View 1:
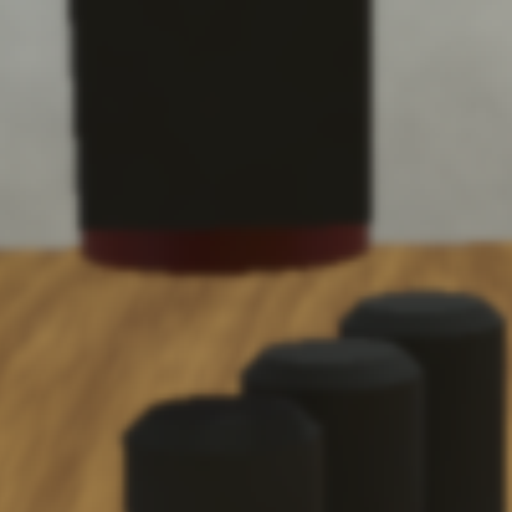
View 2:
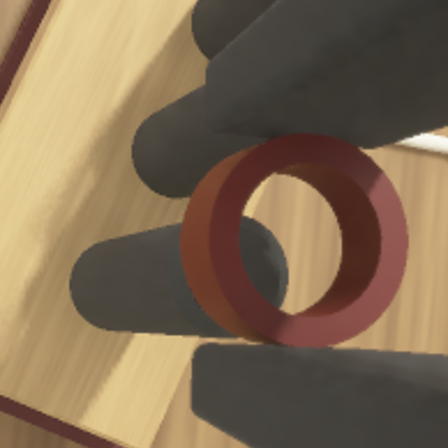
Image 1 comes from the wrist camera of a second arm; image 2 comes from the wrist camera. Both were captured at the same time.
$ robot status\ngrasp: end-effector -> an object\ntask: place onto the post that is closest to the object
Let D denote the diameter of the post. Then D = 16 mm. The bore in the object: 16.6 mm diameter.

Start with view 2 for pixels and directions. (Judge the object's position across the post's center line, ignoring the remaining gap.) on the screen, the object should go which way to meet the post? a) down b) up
a
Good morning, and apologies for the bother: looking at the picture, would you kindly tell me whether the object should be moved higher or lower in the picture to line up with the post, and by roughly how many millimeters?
Lower, by 3.0 mm
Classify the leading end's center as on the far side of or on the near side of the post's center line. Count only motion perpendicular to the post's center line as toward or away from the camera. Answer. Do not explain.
far side
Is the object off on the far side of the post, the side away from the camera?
Yes
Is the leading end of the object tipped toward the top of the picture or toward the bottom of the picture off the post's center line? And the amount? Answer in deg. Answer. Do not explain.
0 degrees
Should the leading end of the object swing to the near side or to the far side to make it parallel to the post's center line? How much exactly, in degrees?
0 degrees
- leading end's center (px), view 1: (226, 252)
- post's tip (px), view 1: (220, 408)
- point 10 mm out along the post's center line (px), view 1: (217, 283)
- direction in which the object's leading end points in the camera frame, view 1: [0.02, 0.94, 0.33]
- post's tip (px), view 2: (234, 275)
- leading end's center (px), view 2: (276, 245)
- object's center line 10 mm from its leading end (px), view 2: (309, 240)
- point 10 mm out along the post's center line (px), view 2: (262, 273)
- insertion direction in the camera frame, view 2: [-0.38, 0.00, 0.93]
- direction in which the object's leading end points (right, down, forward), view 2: [-0.38, 0.00, 0.93]
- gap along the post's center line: 11.9 mm
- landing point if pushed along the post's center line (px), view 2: (242, 250)
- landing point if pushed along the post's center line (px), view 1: (229, 400)
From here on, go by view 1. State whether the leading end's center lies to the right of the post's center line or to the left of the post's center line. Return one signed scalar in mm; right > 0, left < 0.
+0.8
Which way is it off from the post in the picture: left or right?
Right
